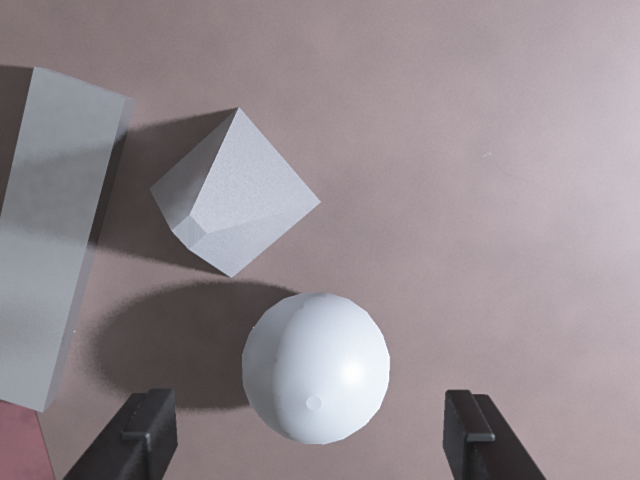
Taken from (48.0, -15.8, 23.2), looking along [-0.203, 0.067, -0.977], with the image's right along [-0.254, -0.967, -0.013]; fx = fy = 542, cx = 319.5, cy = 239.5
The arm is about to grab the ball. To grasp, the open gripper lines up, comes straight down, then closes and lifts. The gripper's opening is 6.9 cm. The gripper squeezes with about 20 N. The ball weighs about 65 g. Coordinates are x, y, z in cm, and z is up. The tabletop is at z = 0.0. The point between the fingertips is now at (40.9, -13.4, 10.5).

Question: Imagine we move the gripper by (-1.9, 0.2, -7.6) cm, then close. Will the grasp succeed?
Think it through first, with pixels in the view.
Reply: Open fingertips: (237, 359) and (408, 360)
Their height above the table: 2.9 cm
Way in: clear.
The fingers overlap it by 3.0 cm from their tips.
Width at the pads: 5.8 cm
Once gripped, the pads press on it head-on.
Weight: about 65 g
Center of mass: (315, 365), 0.2 cm horizontally from the middle of where it's gripped
The pads can hold that.
Answer: Yes

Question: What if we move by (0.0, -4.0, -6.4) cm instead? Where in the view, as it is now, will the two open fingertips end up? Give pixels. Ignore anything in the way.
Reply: (326, 301) and (513, 301)

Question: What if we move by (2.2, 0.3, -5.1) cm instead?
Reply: (187, 285) and (389, 285)

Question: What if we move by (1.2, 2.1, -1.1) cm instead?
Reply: (101, 375) and (349, 376)
